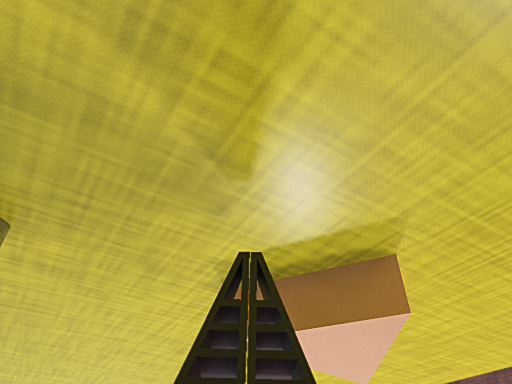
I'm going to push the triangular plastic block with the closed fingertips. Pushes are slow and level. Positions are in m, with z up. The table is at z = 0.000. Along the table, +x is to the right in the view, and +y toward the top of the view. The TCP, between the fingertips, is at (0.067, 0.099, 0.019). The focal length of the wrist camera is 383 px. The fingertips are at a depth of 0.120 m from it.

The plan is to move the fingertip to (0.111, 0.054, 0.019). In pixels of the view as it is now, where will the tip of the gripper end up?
(361, 320)

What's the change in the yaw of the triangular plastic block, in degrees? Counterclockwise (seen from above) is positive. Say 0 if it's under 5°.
-21
